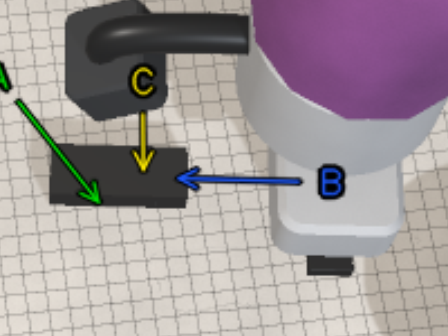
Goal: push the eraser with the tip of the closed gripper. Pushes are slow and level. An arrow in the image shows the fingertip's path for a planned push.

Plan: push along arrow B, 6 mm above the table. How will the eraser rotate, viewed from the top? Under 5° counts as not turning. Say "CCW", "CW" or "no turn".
no turn
